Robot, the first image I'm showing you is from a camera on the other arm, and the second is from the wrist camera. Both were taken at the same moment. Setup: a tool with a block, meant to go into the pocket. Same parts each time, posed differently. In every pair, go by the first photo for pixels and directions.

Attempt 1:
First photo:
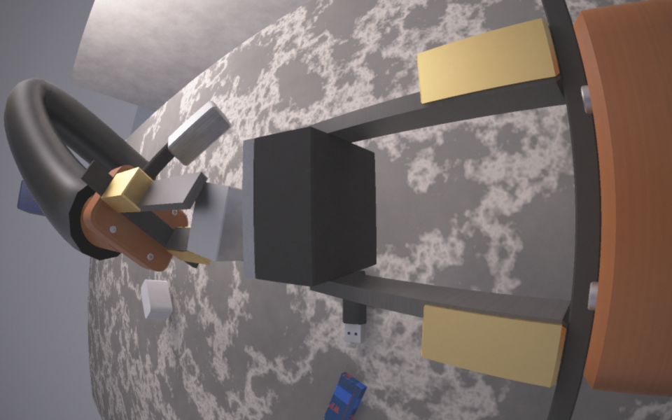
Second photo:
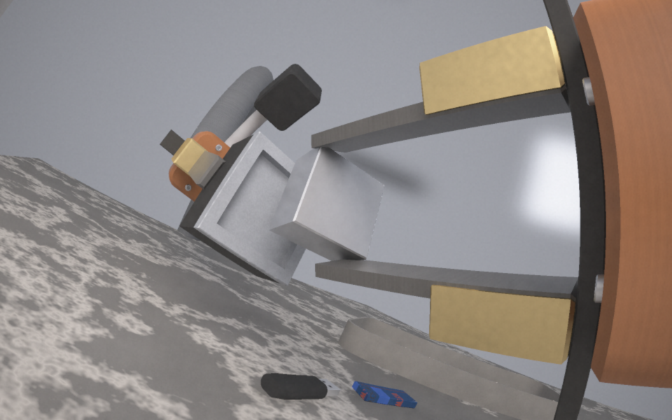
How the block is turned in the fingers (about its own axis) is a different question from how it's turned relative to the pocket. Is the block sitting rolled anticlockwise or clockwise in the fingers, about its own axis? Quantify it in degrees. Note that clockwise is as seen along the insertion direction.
clockwise, 29°
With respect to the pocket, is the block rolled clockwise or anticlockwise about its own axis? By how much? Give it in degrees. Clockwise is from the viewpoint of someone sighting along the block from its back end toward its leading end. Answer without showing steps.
anticlockwise, 6°
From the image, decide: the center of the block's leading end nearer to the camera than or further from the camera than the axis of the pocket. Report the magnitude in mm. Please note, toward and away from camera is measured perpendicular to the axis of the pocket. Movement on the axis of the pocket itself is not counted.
nearer, 3.6 mm
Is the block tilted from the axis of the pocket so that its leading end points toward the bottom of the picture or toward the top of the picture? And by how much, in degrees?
down, 11°
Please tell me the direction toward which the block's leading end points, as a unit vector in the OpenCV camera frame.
[0.89, 0.16, -0.42]
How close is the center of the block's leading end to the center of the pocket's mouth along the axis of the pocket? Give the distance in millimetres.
19.4 mm

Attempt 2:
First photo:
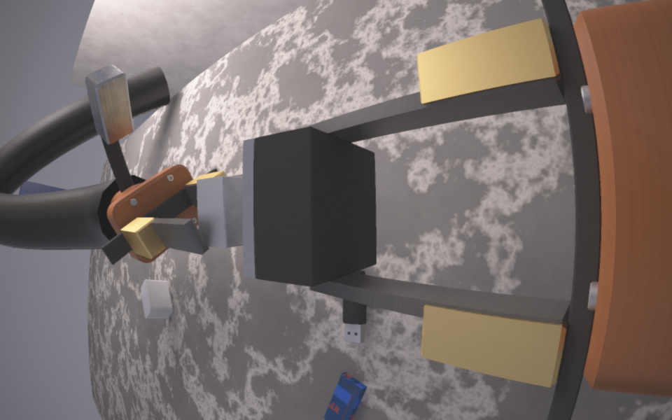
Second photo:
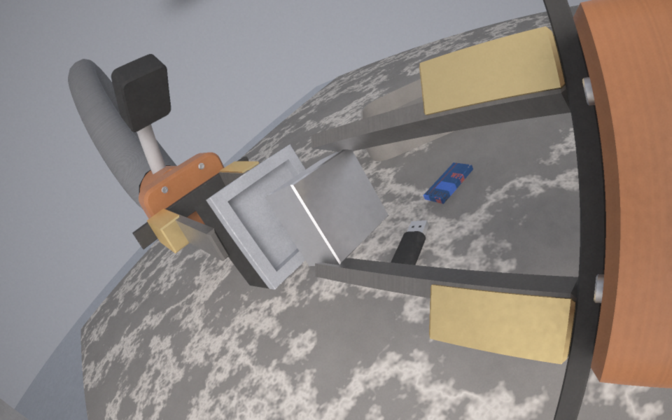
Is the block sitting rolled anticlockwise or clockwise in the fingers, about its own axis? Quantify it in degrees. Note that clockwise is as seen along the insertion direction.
anticlockwise, 30°
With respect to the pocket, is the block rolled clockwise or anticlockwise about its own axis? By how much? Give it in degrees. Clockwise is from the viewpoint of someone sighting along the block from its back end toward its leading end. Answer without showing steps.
clockwise, 2°
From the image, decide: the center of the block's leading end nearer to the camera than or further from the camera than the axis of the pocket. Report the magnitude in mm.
further, 2.8 mm
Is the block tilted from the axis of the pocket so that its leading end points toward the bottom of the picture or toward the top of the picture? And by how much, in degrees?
up, 1°
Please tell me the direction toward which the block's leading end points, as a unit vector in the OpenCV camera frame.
[0.88, -0.03, -0.48]
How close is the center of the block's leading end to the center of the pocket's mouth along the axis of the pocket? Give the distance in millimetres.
24.1 mm

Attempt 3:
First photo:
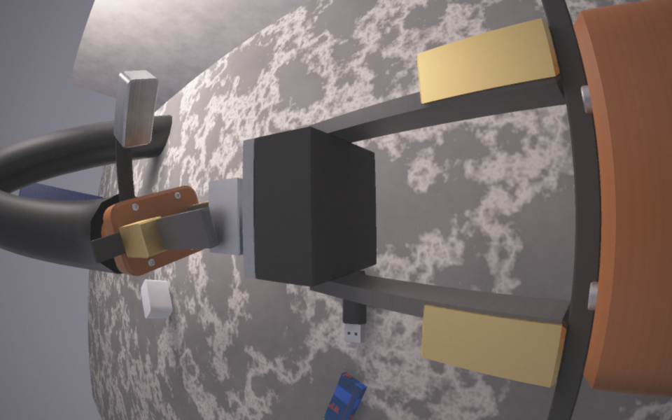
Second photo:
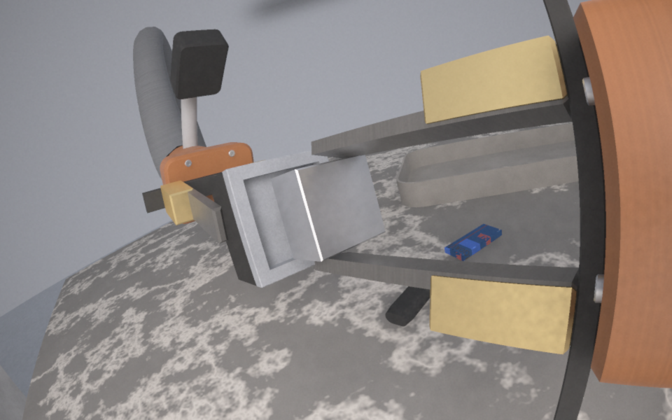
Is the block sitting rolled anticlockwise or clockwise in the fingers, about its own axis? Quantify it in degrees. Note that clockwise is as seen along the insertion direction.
anticlockwise, 15°
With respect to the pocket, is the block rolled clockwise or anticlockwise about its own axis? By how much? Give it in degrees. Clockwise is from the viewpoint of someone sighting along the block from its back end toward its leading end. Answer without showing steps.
0°
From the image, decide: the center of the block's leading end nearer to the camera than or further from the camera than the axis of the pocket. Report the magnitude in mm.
nearer, 0.2 mm
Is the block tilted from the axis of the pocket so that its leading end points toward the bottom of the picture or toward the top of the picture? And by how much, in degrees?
0°
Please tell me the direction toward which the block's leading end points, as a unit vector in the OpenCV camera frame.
[0.87, -0.02, -0.50]
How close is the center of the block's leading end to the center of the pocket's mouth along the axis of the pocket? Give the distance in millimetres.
11.6 mm

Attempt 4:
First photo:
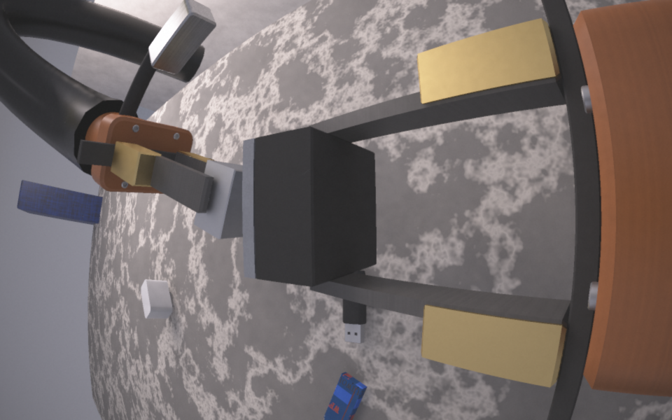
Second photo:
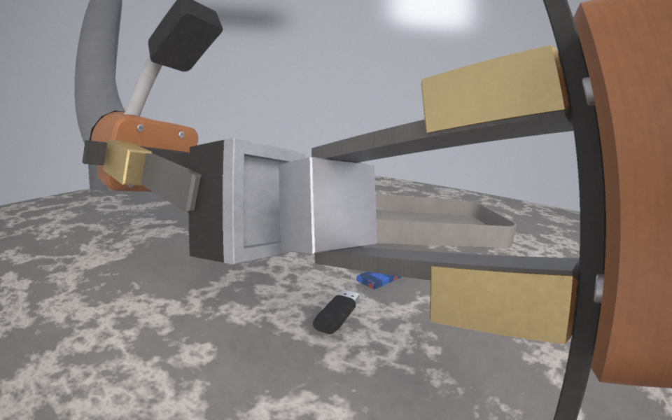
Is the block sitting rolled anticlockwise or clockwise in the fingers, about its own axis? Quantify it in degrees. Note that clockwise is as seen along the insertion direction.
0°
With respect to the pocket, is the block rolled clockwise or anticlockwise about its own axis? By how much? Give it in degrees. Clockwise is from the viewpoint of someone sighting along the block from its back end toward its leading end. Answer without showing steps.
0°
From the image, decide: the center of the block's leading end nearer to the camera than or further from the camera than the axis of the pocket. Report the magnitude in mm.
further, 2.3 mm
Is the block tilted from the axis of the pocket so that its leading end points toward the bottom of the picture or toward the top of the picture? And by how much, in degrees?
down, 19°
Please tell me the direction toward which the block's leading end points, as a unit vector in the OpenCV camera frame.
[0.84, 0.31, -0.44]
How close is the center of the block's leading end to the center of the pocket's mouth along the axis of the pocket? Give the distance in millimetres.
22.2 mm
